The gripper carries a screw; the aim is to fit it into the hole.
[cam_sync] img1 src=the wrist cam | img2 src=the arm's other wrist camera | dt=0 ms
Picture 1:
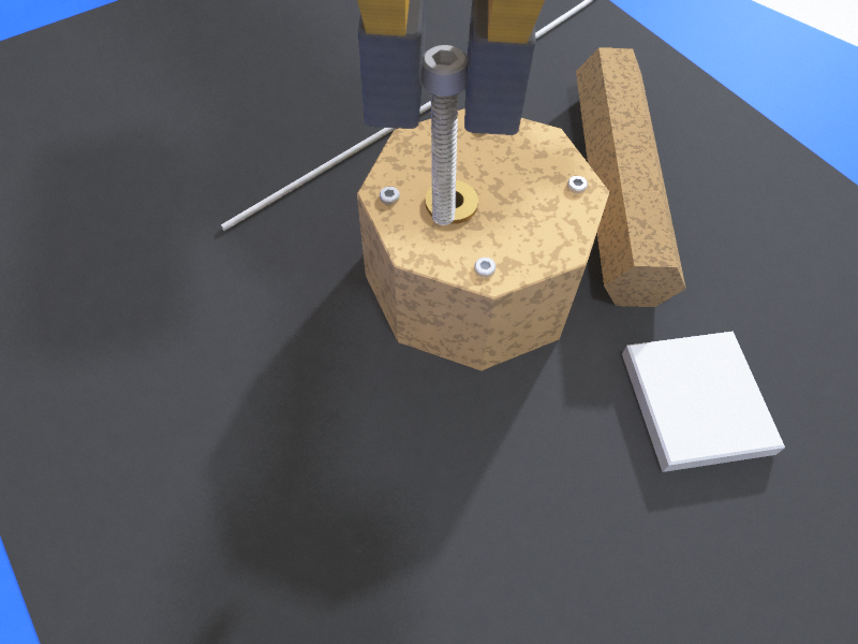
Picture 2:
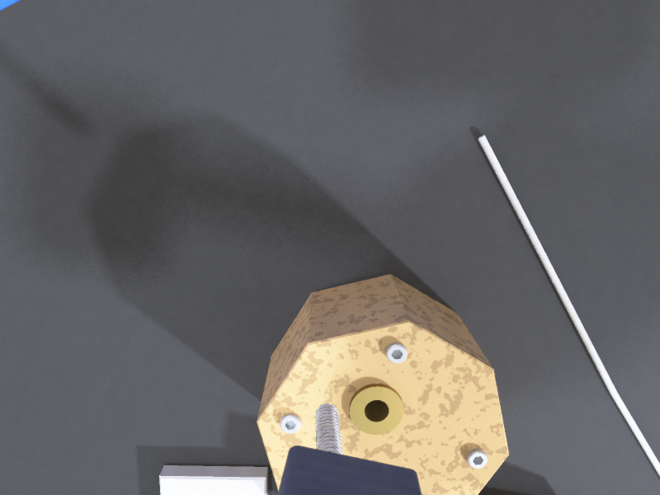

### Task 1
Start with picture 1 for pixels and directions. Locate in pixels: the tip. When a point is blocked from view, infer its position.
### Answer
(443, 217)
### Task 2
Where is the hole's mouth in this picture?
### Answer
(451, 199)
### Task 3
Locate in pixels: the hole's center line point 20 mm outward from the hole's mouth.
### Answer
(456, 135)
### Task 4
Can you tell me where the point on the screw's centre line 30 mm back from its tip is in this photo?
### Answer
(444, 103)
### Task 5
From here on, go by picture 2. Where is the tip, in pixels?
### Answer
(326, 413)
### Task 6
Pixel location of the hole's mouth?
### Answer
(376, 411)
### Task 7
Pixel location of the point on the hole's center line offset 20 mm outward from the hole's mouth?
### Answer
(386, 468)
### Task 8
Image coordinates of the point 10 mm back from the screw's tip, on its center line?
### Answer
(328, 441)
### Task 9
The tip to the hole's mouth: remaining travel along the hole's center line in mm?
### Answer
8 mm
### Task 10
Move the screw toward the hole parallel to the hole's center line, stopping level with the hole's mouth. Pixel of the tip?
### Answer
(326, 393)
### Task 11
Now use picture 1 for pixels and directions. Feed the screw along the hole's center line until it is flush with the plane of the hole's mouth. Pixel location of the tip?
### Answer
(442, 240)
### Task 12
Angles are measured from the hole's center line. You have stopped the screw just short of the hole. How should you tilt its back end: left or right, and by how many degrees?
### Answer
Right, 2°
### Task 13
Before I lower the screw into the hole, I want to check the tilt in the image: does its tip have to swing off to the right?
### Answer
No
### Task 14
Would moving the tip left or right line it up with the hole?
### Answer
right
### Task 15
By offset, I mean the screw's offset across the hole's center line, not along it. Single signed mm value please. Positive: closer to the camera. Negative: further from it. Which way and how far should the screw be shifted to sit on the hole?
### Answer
-12
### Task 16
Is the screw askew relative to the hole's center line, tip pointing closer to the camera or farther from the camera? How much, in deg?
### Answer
closer, 2 degrees
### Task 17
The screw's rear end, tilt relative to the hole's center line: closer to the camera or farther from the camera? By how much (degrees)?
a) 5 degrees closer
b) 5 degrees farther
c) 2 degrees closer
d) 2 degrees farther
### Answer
d
